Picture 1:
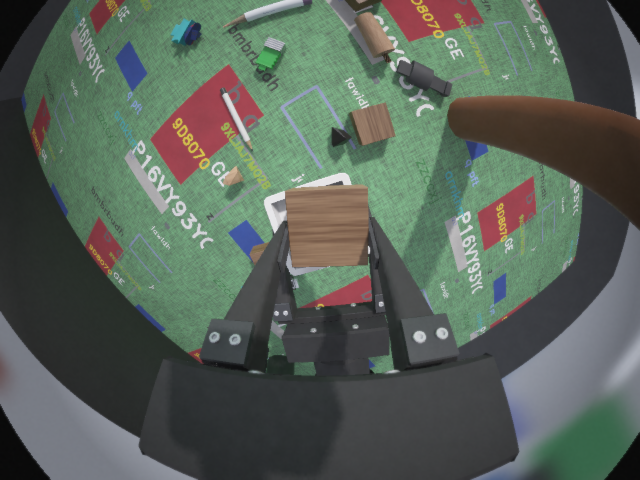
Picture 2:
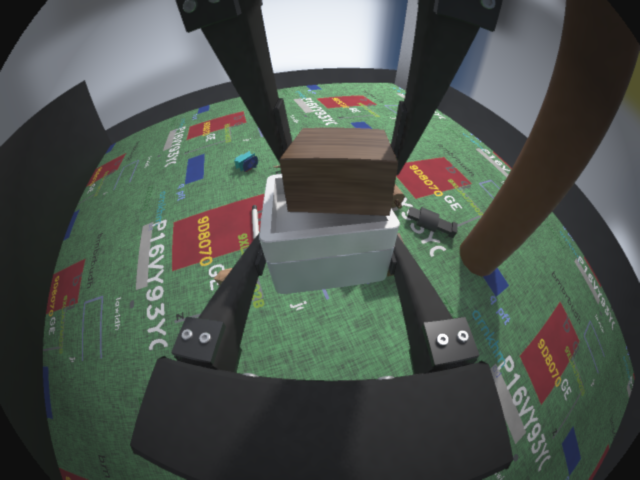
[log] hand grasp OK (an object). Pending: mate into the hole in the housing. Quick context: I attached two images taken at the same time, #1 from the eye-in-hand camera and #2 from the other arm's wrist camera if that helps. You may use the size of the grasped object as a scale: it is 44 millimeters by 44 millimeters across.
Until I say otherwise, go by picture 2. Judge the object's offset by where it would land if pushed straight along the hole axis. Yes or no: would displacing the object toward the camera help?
Yes
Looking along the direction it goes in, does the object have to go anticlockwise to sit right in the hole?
Yes
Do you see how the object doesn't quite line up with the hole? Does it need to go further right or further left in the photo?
It needs to go further left.
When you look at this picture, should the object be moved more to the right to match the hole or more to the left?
left
